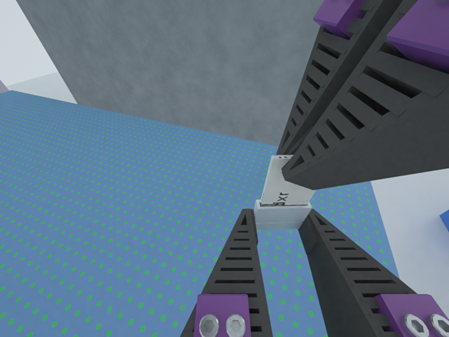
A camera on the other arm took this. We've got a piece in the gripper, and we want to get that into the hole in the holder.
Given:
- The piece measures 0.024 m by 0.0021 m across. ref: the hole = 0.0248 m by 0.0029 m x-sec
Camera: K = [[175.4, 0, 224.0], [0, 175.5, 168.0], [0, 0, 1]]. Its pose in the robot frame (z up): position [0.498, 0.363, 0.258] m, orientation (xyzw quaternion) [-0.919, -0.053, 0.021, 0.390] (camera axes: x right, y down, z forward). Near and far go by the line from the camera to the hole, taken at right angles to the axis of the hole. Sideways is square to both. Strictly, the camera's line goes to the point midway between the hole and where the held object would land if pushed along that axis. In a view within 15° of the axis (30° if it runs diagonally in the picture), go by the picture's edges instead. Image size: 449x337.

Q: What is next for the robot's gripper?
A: It's lined up and straight, so guide it straight in.
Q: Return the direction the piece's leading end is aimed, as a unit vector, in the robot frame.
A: [0.00, 0.01, -1.00]
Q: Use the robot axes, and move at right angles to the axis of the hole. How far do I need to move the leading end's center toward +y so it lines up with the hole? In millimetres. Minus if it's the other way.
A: 0.0
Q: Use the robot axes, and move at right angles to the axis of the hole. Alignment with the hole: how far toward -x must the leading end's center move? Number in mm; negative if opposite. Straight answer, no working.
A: 0.0
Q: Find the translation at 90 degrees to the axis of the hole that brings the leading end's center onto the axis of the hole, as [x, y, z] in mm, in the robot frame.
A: [0.0, 0.0, 0.0]
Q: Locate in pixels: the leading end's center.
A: (283, 203)
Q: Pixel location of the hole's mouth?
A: (283, 203)
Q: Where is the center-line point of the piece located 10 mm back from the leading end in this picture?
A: (288, 191)
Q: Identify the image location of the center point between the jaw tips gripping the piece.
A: (293, 172)
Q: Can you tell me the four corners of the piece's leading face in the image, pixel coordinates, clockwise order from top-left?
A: (260, 202), (305, 201), (307, 204), (260, 205)
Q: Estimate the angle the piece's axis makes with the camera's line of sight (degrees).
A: 38 degrees
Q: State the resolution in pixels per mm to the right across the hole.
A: 2.1
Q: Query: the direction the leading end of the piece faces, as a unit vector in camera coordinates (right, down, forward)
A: [0.00, 0.71, 0.70]
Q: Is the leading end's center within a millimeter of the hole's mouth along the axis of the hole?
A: yes
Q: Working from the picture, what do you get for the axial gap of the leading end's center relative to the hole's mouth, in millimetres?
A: 0.2 mm
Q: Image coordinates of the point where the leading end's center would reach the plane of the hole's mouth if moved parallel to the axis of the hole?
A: (283, 203)
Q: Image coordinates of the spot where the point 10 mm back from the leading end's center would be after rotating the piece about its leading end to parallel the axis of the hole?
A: (288, 191)
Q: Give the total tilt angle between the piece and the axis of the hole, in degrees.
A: 0 degrees
